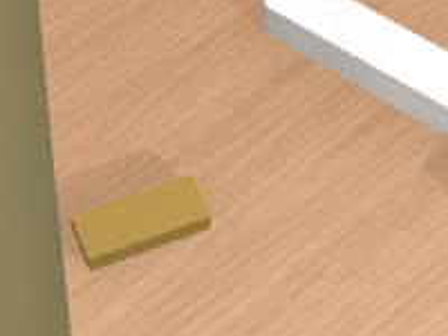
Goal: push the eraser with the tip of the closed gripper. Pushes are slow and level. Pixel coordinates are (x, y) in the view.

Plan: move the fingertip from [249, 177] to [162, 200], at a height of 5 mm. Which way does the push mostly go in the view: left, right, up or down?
left

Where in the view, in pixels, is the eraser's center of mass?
[140, 222]

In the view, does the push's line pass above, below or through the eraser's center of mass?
Above it

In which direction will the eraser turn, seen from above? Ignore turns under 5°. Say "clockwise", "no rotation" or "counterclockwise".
counterclockwise
